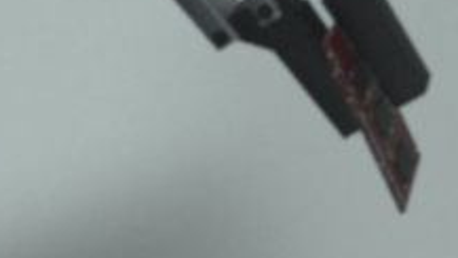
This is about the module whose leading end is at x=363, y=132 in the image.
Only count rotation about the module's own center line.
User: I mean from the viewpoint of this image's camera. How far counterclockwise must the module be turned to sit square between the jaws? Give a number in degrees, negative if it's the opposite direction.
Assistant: 10

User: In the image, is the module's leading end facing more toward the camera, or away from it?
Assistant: Toward

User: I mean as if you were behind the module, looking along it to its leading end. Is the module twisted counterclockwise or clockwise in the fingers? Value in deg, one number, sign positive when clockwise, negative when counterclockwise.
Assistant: -10

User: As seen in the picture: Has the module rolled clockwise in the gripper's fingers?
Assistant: Yes

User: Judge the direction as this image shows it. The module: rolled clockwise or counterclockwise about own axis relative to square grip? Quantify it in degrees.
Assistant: 10 degrees clockwise
